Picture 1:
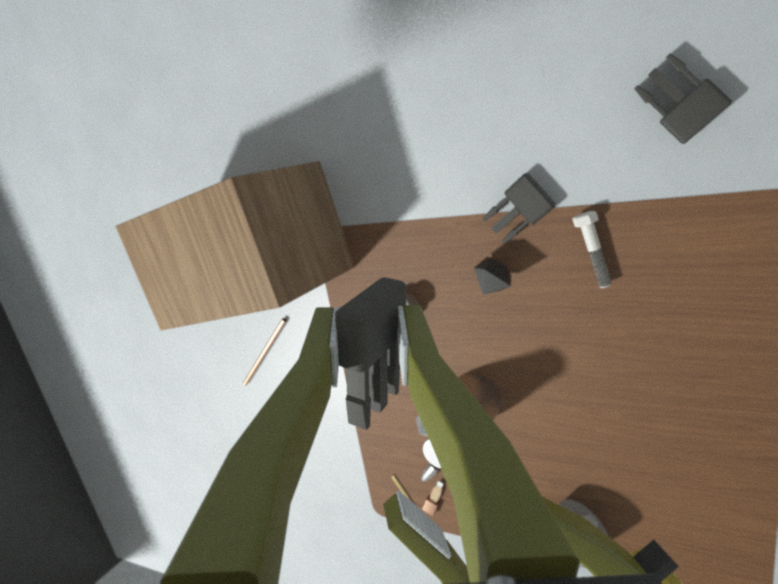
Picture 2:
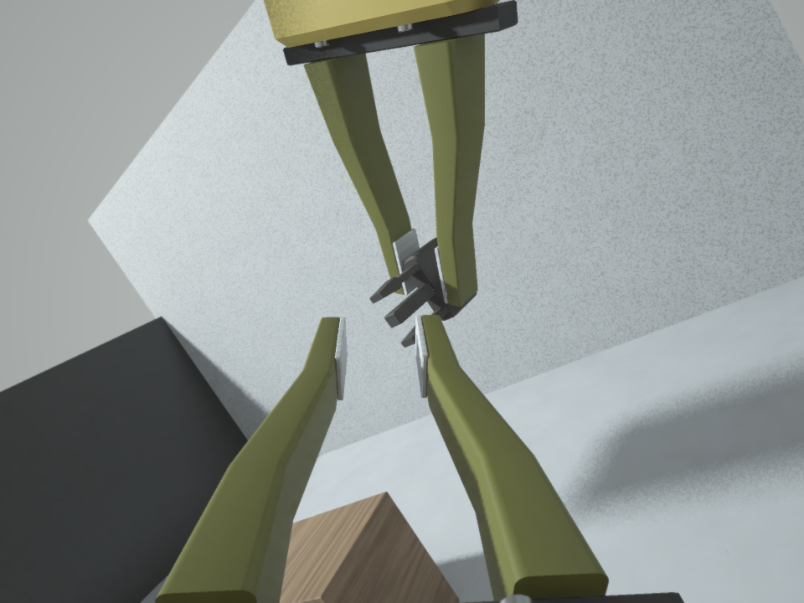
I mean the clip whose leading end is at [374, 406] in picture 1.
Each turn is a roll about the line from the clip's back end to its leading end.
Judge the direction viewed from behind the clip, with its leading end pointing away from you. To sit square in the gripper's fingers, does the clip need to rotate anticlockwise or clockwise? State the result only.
Anticlockwise
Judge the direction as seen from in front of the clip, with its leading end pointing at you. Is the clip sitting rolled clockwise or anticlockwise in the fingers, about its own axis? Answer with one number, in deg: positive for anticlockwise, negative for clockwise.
31
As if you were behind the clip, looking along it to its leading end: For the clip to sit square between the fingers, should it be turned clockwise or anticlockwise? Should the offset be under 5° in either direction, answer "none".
Anticlockwise
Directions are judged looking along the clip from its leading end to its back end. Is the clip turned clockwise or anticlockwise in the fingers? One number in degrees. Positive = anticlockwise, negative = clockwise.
31
